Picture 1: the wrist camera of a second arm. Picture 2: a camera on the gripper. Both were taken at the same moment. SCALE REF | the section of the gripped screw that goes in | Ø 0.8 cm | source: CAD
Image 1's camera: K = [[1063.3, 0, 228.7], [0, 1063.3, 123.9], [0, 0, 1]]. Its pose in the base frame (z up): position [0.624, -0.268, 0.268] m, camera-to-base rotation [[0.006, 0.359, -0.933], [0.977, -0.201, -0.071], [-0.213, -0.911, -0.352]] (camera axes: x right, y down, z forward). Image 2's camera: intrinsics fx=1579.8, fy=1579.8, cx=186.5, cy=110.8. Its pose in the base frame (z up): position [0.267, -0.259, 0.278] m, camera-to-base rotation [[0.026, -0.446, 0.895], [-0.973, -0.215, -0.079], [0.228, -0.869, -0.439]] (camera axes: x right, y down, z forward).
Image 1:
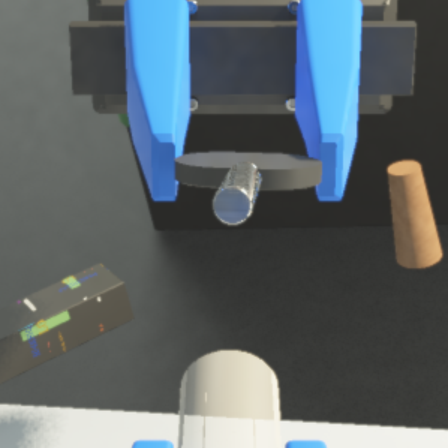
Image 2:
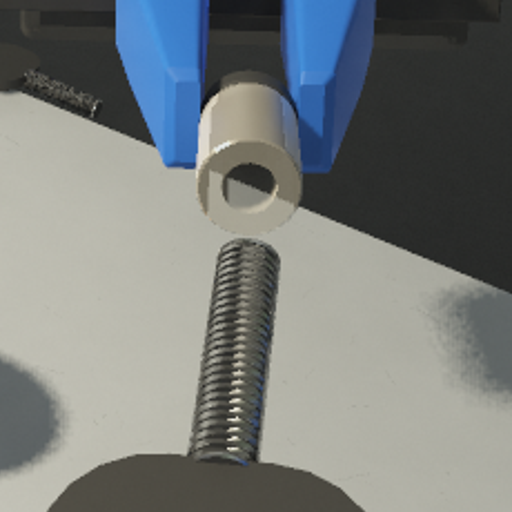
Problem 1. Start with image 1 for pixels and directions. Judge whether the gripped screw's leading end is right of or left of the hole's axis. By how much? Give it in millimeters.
Right, 0.6 mm
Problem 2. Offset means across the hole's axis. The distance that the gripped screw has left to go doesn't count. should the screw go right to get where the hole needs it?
no
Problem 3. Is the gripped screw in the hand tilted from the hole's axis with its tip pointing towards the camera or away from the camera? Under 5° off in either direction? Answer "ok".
Towards
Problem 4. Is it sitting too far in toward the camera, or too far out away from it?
Too far in toward the camera
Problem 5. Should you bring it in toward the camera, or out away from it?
Out away from it
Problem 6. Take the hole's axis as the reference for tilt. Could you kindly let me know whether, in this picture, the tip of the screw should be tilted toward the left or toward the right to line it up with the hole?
The tip should be tilted toward the right.
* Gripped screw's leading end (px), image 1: (232, 205)
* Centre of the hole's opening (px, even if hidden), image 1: (229, 387)
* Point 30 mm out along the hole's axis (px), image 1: (229, 283)
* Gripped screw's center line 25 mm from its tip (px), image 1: (241, 183)
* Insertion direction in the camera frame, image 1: [0.00, 0.44, -0.90]
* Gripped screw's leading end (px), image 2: (249, 259)
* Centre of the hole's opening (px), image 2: (249, 188)
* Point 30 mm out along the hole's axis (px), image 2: (250, 280)
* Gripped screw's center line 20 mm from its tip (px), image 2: (232, 386)
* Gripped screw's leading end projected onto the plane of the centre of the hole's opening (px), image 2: (247, 128)
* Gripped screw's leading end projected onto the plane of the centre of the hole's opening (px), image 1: (232, 340)
